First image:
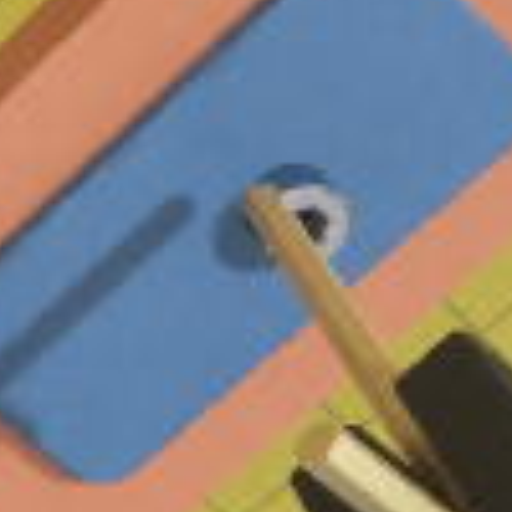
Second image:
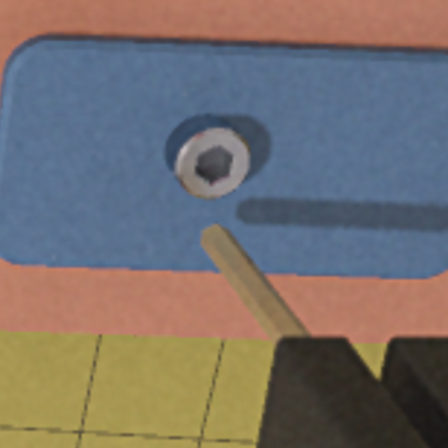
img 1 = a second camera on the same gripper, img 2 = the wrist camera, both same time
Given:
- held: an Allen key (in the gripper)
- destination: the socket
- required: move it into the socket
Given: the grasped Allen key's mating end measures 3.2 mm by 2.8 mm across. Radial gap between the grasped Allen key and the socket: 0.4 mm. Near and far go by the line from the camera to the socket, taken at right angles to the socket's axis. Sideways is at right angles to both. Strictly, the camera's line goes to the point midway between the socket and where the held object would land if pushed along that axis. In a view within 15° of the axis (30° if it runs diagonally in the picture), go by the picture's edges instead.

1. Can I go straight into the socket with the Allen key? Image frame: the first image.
No. Twist the Allen key 2 degrees clockwise, as seen from its tail end. Shift the Allen key 1.5 mm right and 6.8 mm away from the camera. Then slide it straight in.
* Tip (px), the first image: (259, 198)
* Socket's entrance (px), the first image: (306, 229)
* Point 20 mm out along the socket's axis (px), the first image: (392, 345)
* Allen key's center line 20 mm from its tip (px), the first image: (338, 316)
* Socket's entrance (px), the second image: (214, 165)
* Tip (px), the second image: (214, 236)
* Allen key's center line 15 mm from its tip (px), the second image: (261, 298)
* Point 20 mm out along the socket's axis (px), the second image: (277, 242)
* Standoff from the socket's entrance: 2.6 mm
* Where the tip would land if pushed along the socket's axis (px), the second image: (207, 226)
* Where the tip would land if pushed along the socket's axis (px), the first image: (249, 184)
